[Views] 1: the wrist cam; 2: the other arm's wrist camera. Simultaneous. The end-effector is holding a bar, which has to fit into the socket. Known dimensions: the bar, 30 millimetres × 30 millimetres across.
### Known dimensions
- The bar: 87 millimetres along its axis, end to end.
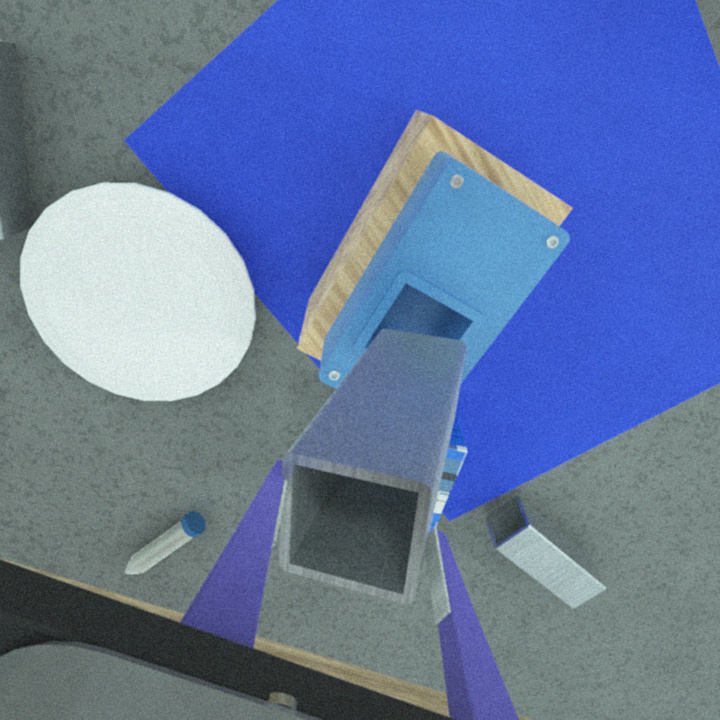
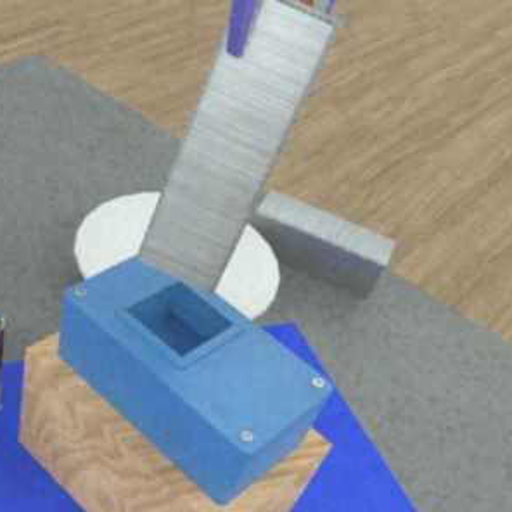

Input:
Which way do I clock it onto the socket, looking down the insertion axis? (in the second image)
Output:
Clockwise

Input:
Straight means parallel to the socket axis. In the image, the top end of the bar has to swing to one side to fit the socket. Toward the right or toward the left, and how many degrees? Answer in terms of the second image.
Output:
Toward the left, 7°

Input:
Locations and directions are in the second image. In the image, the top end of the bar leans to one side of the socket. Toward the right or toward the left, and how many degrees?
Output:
Toward the right, 7°

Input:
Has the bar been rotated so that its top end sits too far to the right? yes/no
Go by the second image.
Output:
yes

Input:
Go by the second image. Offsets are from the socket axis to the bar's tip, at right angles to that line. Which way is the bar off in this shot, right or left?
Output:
It's off to the left.

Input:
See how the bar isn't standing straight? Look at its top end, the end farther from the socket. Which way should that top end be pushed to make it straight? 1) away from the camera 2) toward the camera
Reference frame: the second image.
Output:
2

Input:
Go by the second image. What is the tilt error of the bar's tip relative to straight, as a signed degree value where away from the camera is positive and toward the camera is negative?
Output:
-15°

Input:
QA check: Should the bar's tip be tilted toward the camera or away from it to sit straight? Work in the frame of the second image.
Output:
The tip should be tilted 15° away from the camera.

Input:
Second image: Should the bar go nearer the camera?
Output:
Yes

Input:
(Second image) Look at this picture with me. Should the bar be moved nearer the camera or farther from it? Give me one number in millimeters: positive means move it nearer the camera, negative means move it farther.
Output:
+2.5 mm

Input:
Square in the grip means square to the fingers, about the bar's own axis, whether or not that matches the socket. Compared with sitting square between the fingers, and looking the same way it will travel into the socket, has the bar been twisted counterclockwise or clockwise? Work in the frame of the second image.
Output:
counterclockwise

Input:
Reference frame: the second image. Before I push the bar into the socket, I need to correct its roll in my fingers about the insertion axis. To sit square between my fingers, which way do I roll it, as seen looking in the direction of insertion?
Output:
Clockwise

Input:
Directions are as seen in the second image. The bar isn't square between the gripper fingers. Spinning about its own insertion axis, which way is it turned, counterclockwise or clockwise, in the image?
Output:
counterclockwise
